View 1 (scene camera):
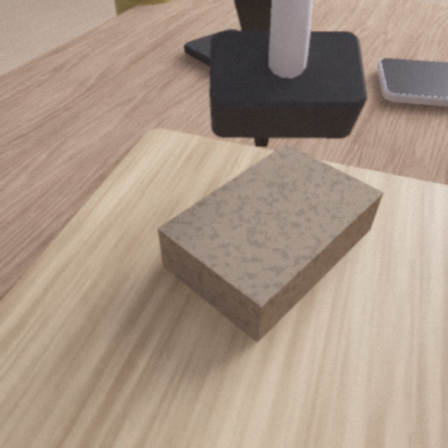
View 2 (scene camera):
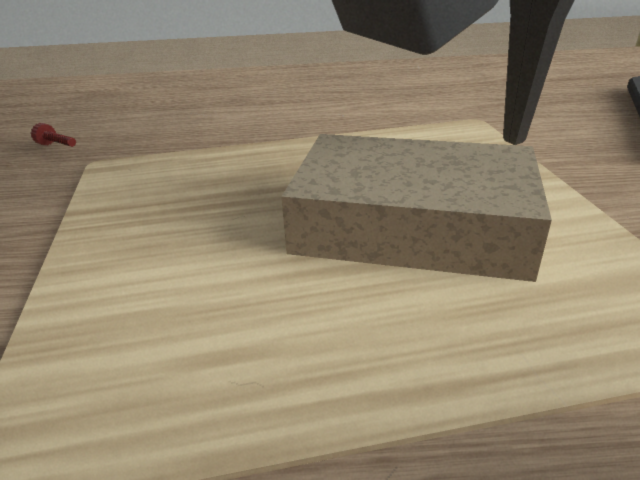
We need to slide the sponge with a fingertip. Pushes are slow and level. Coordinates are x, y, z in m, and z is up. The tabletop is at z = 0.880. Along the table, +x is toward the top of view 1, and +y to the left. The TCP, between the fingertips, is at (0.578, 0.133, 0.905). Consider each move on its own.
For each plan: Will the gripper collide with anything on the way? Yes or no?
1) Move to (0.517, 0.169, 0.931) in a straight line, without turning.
No
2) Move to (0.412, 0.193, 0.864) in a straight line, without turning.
Yes
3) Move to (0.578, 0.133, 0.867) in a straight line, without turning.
Yes
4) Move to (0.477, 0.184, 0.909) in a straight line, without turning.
Yes
